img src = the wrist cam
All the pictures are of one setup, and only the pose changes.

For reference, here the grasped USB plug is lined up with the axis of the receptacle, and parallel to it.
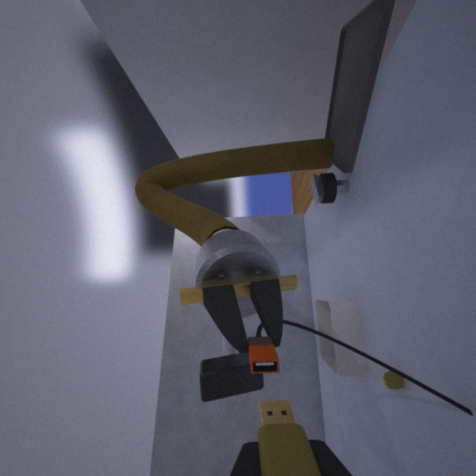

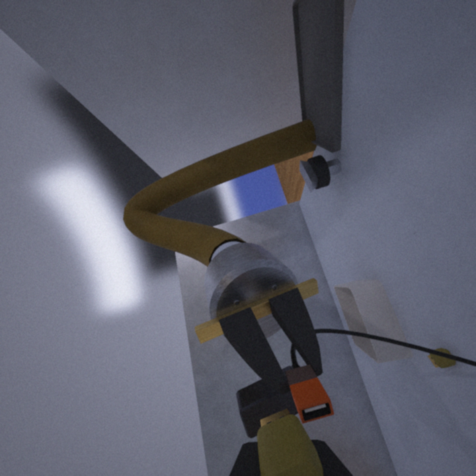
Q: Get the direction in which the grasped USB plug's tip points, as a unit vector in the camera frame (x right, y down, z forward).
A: [0.03, 0.41, 0.91]

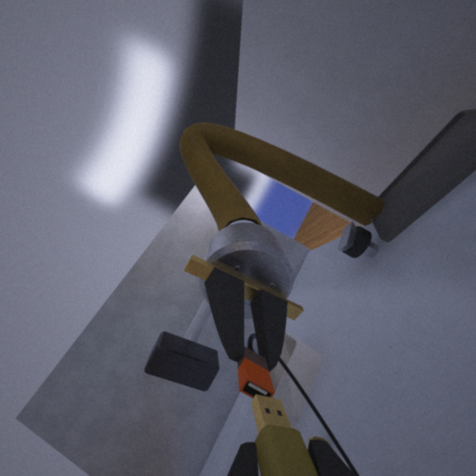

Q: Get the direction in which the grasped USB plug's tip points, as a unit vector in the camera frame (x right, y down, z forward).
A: [-0.18, -0.20, 0.96]

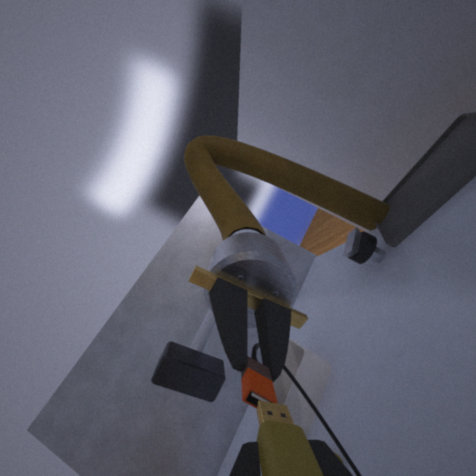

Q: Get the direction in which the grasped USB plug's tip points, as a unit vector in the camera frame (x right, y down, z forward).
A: [-0.07, 0.08, 0.99]

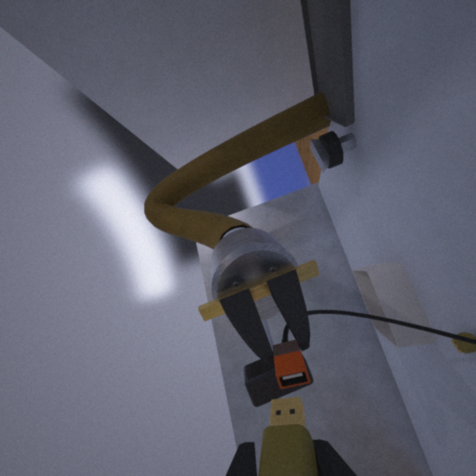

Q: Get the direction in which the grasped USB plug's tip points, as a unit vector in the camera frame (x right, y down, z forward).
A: [0.24, -0.14, 0.96]

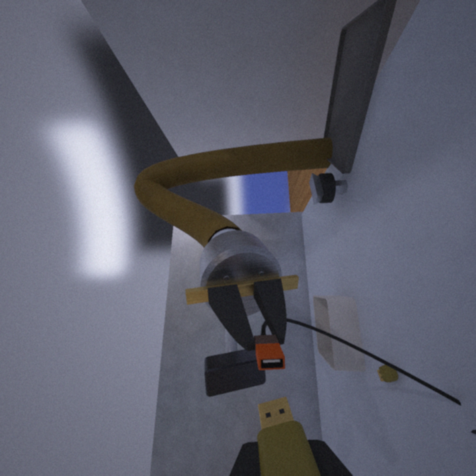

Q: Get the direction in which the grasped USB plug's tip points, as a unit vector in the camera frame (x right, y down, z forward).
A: [-0.03, -0.02, 1.00]

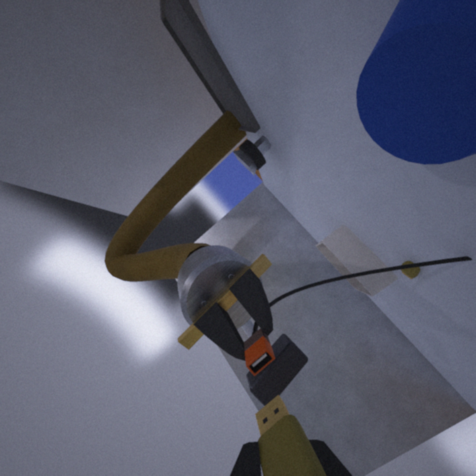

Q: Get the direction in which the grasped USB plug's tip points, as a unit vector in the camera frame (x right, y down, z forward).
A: [-0.12, 0.08, 0.99]
